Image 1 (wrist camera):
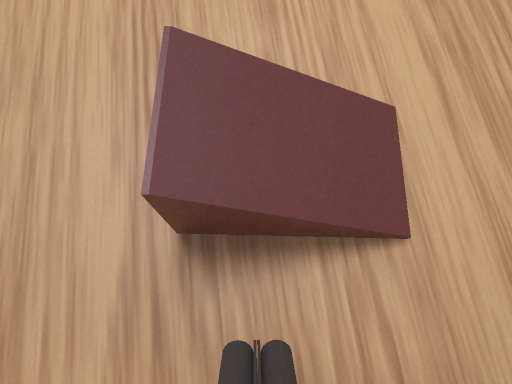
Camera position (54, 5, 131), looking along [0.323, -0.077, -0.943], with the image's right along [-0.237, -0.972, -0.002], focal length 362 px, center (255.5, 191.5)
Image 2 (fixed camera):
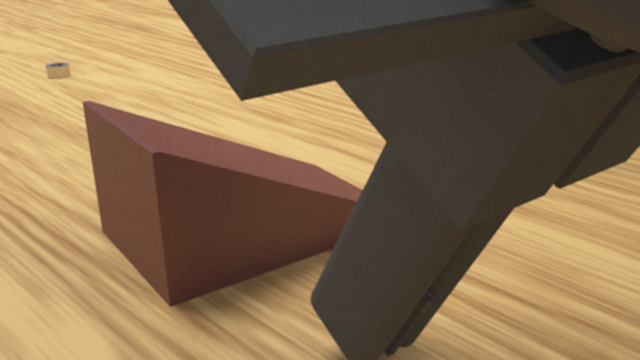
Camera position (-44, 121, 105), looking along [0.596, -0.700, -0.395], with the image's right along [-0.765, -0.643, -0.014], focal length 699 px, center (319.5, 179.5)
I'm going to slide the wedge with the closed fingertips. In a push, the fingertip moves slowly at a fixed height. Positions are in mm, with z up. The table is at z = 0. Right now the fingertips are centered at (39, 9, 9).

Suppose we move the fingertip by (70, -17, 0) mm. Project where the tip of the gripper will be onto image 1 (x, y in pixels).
(258, 158)

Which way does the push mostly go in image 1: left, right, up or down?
up

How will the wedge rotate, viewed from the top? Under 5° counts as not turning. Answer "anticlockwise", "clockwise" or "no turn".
no turn
